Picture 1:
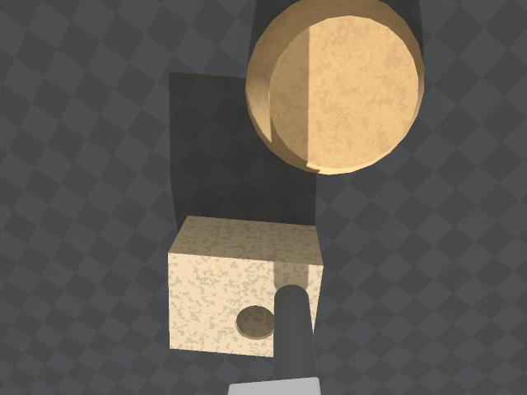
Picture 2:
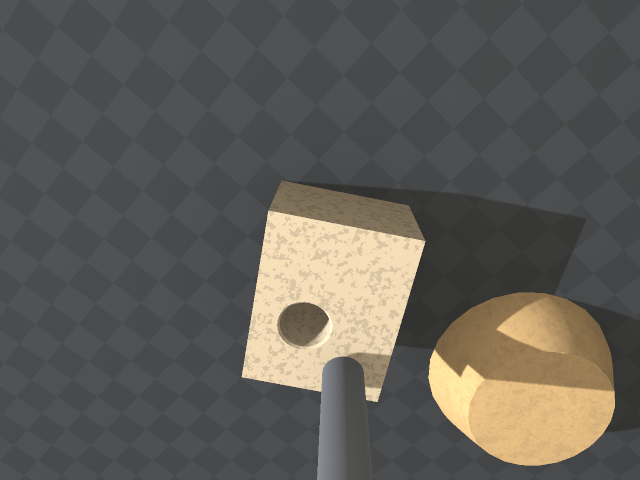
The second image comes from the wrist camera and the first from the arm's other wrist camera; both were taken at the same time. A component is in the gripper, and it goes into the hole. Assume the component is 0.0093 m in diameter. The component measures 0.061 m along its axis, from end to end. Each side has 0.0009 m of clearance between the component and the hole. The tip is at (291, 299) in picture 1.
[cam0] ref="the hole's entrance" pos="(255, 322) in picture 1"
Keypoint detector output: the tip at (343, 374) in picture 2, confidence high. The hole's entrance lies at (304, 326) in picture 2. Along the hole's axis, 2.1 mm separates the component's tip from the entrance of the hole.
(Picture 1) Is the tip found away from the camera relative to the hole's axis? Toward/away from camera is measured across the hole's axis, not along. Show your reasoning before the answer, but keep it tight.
Picture 1: tip at (291, 299), hole at (255, 322)
Picture 2: tip at (343, 374), hole at (304, 326)
Let g be the gap along the axis, d the offset away from picture 1's camera, and s the offset to the right in picture 1
s ≈ 9.7 mm
In picture 1 it looks -6.8 mm out along the axis: 0.63 g + 0.77 d - 0.05 s = -6.8
In picture 2 it looks 9.8 mm across the axis (right is positive): -1.0 d - 0.01 s = 9.8
Solving: g = 2.1 mm, d = -9.9 mm
=> no
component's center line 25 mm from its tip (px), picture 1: (295, 371)
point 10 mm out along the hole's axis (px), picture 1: (253, 348)
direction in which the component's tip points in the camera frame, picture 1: [0.04, -0.37, 0.93]
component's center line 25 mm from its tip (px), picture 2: (344, 463)
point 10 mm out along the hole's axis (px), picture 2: (301, 352)
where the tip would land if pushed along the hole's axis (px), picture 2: (342, 368)
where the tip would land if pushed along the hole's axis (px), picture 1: (291, 294)
